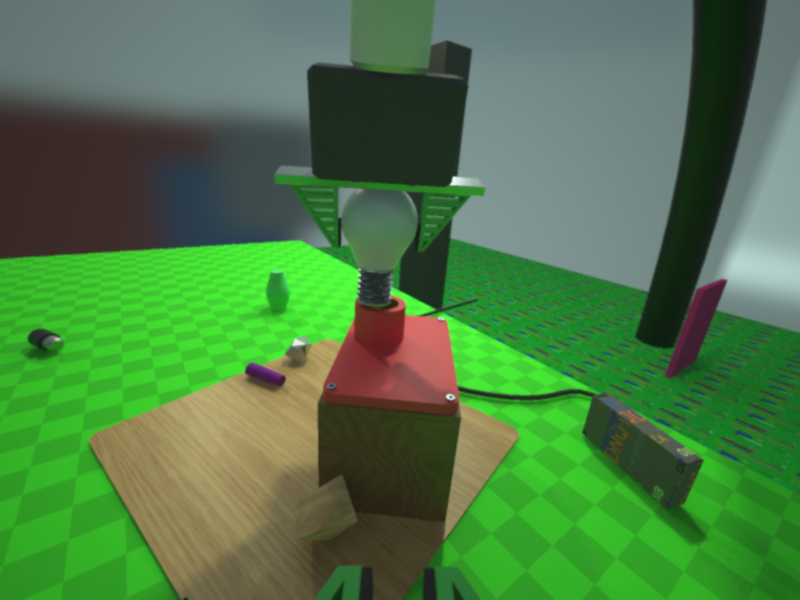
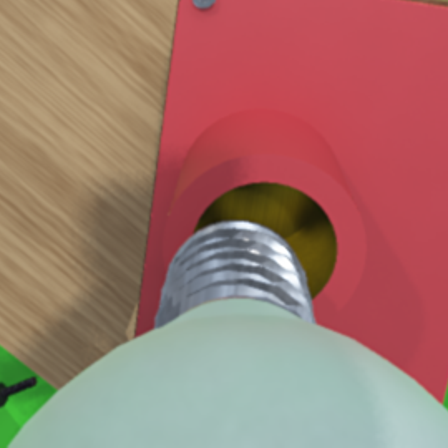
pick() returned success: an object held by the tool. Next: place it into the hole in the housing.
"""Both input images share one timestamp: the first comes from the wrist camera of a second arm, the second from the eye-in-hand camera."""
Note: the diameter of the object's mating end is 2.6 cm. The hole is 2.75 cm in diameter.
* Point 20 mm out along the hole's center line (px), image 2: x=268, y=323
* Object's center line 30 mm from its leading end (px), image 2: x=237, y=409
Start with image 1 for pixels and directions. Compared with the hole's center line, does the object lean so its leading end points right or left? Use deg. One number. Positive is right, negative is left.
-2
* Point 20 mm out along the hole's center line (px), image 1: x=381, y=276
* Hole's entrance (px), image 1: x=380, y=302
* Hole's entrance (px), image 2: x=264, y=250
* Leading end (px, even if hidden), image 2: x=235, y=283
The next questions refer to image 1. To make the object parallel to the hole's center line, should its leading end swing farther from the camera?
Yes
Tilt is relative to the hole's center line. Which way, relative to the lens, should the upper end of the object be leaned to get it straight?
Toward the lens
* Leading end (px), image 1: x=373, y=301
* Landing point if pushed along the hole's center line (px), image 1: x=373, y=304
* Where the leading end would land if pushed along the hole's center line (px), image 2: x=235, y=275
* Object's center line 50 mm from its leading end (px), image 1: x=378, y=232
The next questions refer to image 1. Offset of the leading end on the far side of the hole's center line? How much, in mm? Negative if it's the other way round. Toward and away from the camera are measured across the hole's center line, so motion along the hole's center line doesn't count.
-5.3
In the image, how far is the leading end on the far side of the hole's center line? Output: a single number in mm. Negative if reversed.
-5.3
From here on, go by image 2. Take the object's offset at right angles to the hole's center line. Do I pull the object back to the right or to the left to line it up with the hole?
right
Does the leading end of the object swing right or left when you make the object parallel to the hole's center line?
Right
